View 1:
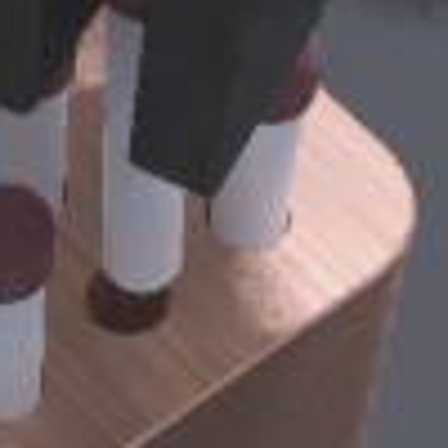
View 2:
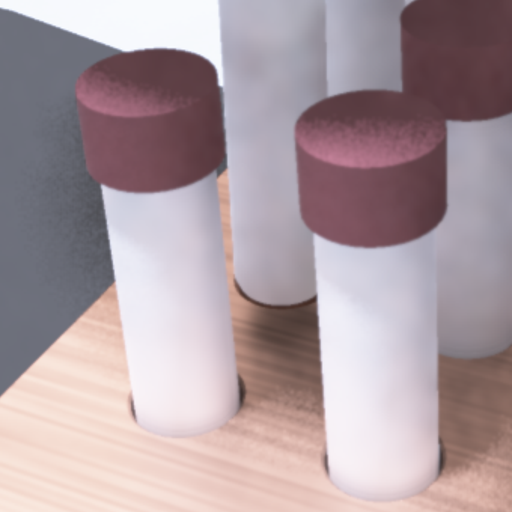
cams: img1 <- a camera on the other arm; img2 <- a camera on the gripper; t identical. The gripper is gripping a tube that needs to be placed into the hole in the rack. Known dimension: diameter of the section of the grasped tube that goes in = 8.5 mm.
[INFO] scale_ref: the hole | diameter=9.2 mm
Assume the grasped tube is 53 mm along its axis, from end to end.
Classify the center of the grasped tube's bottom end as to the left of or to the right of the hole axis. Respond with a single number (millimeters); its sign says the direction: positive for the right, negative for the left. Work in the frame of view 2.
-0.3
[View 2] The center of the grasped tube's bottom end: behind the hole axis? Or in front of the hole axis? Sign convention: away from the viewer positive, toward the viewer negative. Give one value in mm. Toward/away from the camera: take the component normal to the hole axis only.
-3.3
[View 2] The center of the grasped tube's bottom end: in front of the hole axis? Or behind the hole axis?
in front
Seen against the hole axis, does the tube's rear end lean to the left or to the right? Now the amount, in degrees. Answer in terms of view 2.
right, 1.8°
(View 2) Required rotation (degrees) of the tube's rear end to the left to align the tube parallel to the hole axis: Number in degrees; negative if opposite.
1.8
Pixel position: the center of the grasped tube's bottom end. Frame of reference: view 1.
[141, 263]
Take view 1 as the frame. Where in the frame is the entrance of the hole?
[127, 297]
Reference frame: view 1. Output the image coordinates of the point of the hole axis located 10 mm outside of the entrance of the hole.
[131, 245]
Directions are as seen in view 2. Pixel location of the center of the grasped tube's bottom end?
[282, 278]
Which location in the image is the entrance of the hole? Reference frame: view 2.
[286, 276]
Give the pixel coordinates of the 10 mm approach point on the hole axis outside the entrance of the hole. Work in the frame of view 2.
[279, 184]
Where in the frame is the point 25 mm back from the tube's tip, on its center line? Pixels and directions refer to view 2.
[272, 26]
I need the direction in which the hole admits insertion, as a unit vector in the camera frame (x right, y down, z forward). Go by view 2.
[0.04, 0.87, 0.49]
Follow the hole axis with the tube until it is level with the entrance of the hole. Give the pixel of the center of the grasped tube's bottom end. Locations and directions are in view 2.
[284, 298]
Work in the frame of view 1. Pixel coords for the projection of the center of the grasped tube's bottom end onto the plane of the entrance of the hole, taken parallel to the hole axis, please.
[140, 274]
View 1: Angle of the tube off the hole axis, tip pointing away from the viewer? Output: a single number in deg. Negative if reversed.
-0.6
